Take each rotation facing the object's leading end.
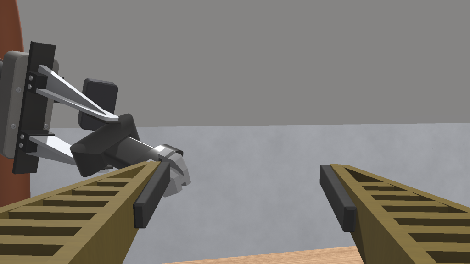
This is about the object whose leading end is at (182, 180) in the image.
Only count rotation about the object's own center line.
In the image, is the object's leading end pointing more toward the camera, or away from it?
Toward

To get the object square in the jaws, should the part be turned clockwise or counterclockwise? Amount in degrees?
Clockwise, 31.5 deg

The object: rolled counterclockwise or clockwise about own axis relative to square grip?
Counterclockwise
